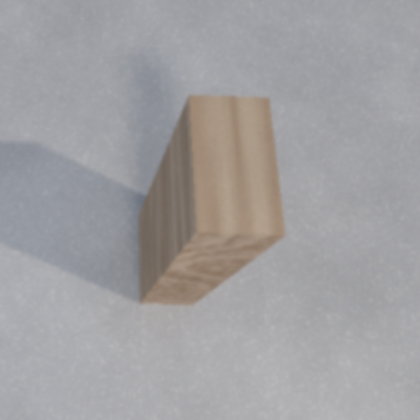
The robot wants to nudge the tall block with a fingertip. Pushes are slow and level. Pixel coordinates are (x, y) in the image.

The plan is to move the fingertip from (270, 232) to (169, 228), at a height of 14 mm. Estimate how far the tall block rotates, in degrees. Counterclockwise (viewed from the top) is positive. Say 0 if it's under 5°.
42

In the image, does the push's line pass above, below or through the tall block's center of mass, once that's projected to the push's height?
Above it

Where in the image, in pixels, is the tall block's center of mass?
(191, 222)

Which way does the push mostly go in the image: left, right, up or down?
left
